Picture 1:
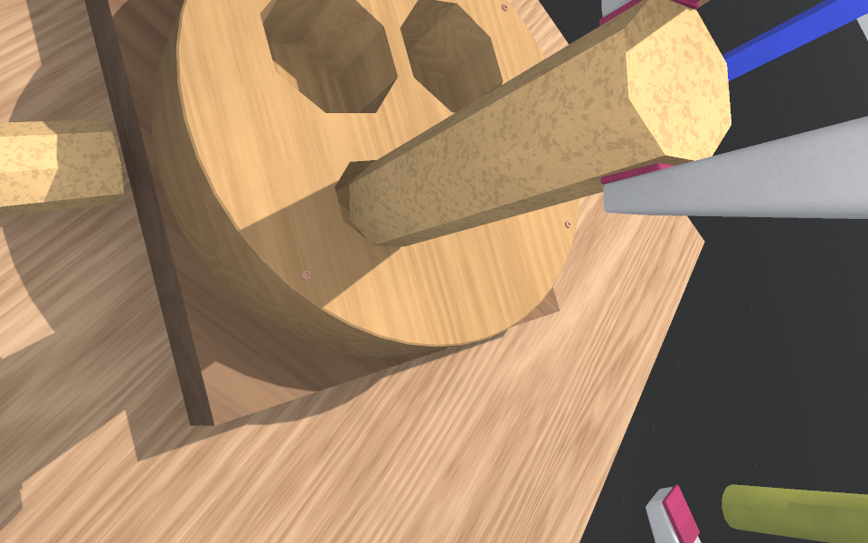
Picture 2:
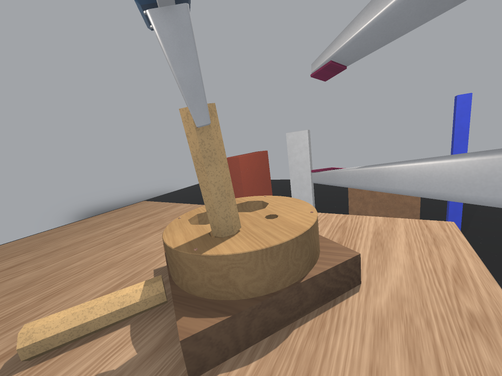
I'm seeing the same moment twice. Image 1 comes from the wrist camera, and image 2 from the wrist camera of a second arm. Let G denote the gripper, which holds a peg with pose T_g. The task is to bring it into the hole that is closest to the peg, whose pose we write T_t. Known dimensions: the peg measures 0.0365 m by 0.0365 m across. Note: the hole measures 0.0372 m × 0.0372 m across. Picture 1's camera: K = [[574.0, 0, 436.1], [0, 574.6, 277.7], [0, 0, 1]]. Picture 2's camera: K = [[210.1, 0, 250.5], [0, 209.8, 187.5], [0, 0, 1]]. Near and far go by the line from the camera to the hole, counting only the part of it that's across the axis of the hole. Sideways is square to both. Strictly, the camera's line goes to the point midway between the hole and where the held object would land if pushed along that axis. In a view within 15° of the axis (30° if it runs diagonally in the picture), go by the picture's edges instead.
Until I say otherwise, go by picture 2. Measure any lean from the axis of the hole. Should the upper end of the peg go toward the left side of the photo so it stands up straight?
No

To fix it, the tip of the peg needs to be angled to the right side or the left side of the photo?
It needs to be angled to the left side.

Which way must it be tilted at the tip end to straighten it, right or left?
left

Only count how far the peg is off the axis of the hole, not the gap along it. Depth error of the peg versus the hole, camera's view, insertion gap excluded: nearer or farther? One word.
nearer

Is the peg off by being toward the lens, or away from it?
Toward the lens, 3 mm.

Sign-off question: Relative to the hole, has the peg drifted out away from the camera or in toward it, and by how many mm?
In toward the camera, 3 mm

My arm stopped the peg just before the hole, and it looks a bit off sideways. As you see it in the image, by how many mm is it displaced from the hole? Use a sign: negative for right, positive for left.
-4 mm

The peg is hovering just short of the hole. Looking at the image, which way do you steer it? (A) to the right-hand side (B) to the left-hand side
B

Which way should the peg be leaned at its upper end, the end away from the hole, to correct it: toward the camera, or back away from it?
Back away from it

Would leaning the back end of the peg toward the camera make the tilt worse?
Yes

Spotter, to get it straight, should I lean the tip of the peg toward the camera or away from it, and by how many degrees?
Toward the camera, 7°
